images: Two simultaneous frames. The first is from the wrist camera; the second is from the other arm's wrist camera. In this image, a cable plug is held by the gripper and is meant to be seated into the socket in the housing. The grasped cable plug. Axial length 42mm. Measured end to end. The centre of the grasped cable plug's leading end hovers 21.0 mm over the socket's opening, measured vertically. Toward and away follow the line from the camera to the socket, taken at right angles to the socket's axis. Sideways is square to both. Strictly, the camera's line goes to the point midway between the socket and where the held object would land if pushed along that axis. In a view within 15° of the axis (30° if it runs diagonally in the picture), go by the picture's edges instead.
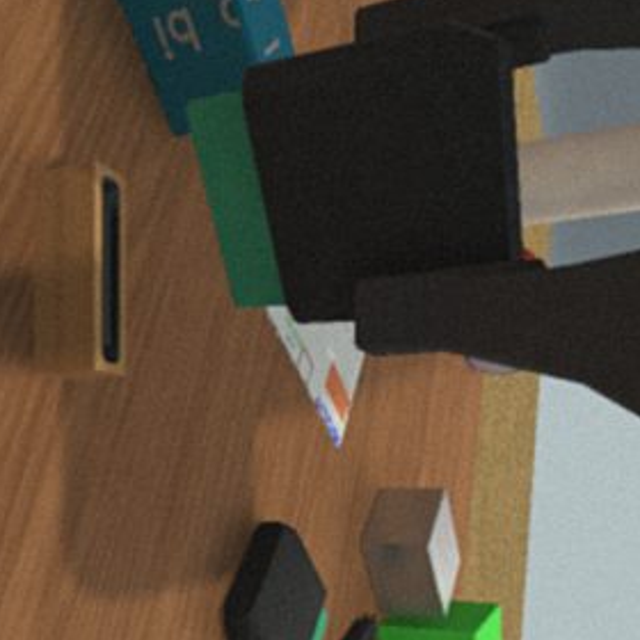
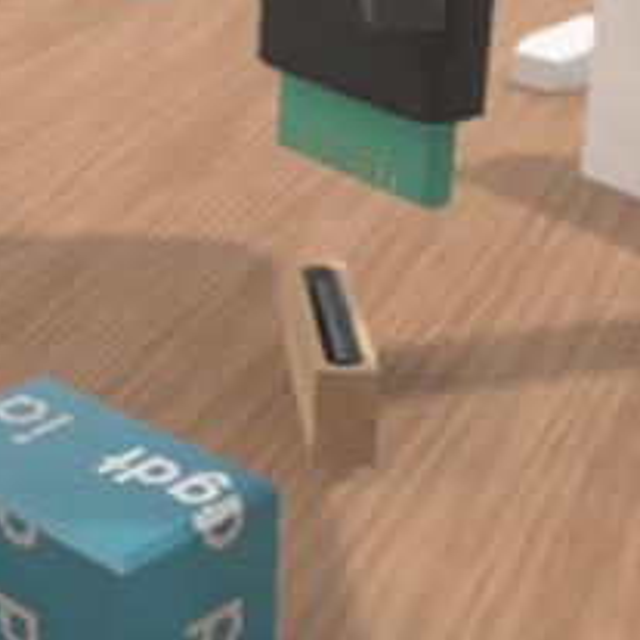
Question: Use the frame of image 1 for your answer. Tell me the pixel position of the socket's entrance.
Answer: (110, 270)
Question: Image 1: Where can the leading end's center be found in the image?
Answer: (217, 210)
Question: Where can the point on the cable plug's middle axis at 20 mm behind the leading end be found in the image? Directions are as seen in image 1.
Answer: (342, 194)
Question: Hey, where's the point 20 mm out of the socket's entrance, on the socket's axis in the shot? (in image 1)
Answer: (218, 255)
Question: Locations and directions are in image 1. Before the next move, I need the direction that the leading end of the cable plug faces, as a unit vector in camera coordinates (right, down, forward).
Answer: [-0.89, -0.05, 0.45]
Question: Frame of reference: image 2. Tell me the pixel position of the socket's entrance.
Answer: (331, 313)
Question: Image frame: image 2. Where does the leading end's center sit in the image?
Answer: (359, 172)
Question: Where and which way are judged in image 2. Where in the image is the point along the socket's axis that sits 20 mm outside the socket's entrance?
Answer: (337, 162)
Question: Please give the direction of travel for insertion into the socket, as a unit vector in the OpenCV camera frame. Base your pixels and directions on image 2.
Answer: [0.00, 0.94, 0.33]
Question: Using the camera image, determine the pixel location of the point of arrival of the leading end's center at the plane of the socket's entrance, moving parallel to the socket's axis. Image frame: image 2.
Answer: (352, 333)
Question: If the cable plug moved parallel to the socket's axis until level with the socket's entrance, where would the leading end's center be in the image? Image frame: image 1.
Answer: (103, 230)
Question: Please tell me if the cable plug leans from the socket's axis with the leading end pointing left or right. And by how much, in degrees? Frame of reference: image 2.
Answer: left, 1.4 degrees
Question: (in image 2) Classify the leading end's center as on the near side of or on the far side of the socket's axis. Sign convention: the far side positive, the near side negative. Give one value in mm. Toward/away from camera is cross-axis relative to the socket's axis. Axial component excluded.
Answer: -5.6
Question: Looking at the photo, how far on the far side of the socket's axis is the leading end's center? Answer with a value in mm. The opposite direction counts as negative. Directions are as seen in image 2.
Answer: -5.6
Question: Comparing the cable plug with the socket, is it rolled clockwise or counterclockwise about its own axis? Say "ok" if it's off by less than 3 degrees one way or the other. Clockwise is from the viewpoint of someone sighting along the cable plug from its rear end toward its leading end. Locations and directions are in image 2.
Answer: counterclockwise
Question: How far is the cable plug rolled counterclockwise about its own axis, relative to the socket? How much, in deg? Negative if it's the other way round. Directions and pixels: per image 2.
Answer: 31.5
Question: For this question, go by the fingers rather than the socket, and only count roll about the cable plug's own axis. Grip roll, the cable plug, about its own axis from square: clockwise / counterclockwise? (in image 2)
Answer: counterclockwise
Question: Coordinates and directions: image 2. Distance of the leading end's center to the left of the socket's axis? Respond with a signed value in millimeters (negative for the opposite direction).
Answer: -2.7
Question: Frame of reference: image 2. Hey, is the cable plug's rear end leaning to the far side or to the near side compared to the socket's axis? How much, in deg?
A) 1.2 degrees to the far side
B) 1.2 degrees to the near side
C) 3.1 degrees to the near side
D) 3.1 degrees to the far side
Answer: D
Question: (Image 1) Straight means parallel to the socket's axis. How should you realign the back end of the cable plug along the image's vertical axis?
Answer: Tilt it up
